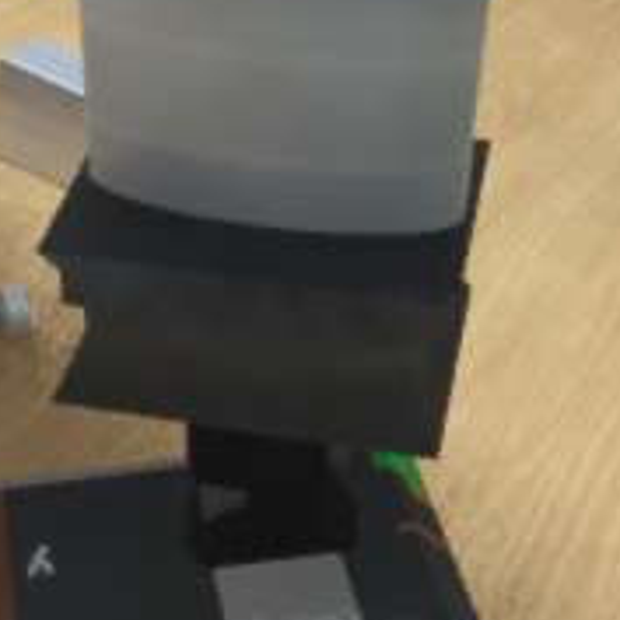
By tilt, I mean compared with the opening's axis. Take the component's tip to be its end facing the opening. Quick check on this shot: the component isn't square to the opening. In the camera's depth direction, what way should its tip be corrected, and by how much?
Toward the camera, 2°
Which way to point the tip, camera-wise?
Toward the camera.
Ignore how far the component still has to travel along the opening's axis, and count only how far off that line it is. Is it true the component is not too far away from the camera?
No
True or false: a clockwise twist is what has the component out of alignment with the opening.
True
